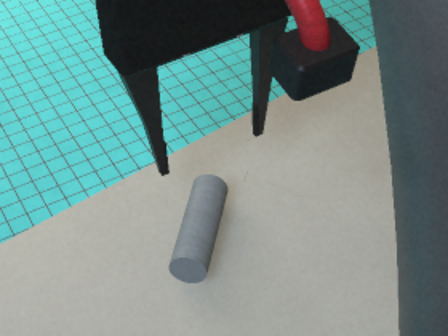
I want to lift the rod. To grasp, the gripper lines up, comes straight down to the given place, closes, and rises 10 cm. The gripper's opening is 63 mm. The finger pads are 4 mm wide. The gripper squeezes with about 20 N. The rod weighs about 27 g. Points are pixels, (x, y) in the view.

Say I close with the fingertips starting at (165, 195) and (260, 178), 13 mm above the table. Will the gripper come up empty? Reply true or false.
true
